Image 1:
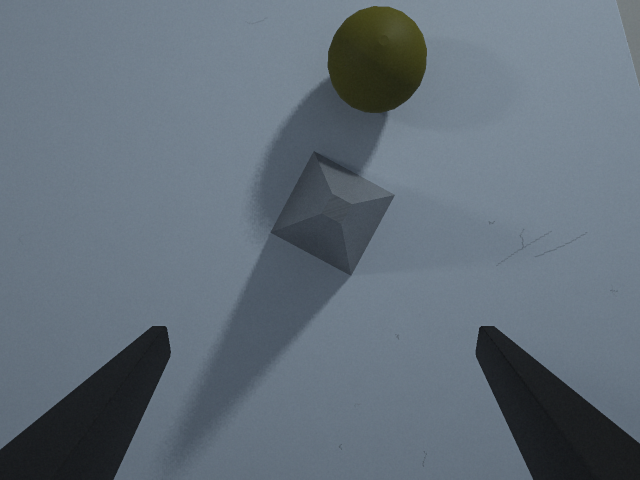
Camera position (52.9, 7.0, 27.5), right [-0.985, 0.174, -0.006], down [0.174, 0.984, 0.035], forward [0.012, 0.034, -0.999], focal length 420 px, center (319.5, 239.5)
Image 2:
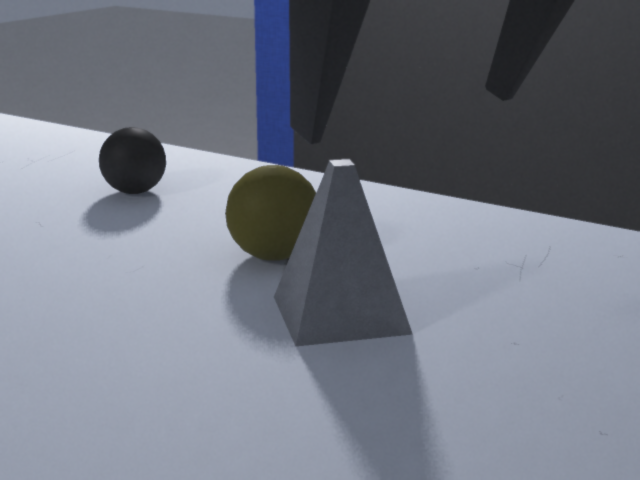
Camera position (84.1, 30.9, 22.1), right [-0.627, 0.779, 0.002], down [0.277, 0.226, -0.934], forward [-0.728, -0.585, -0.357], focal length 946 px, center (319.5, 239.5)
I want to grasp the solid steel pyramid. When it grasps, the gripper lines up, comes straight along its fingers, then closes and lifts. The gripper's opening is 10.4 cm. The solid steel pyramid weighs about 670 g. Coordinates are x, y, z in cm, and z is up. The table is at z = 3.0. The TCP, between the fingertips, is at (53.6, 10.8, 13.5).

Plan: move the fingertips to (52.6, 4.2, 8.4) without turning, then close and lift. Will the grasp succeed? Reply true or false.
false

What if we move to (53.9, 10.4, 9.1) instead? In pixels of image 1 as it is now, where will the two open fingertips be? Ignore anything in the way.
(196, 304) and (431, 304)

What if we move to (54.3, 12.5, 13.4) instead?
(159, 390) and (463, 390)
